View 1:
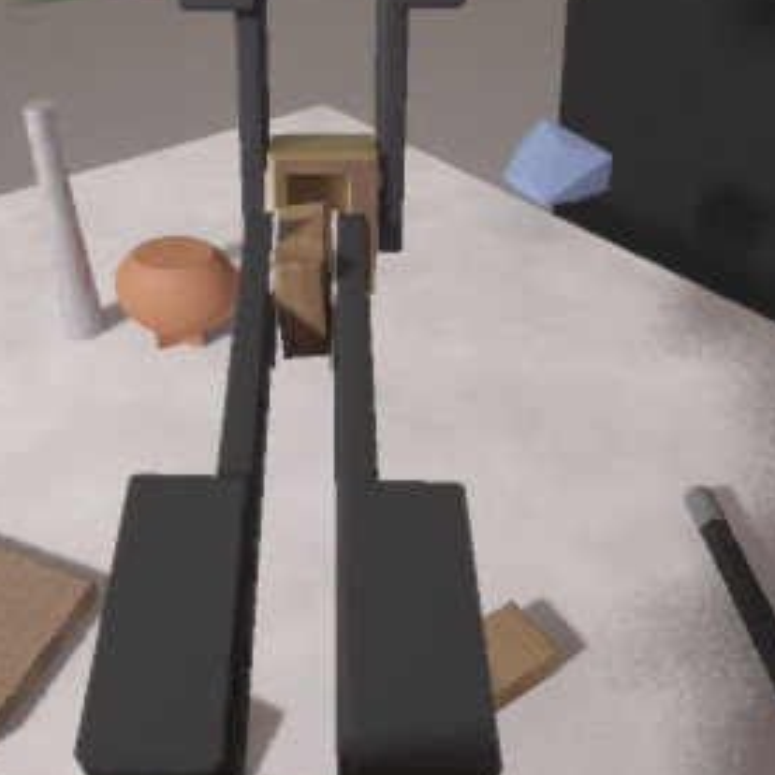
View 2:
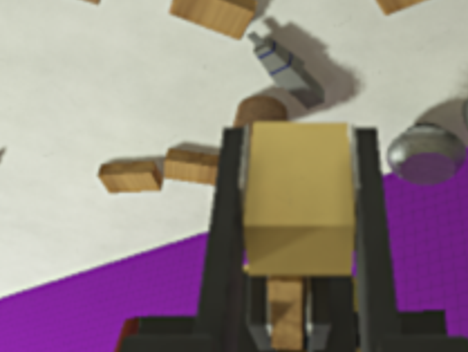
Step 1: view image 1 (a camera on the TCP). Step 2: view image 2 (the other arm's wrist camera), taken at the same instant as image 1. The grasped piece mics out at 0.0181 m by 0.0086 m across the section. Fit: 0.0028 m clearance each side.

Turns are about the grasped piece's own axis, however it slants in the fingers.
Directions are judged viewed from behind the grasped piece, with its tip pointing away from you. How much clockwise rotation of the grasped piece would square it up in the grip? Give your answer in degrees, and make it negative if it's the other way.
+7
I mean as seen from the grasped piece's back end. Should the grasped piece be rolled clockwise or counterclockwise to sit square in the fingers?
Clockwise
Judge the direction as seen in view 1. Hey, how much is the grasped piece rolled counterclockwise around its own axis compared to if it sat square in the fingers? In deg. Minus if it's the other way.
+7
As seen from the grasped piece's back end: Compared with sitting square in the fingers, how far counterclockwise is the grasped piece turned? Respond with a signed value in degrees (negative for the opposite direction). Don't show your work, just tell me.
+7
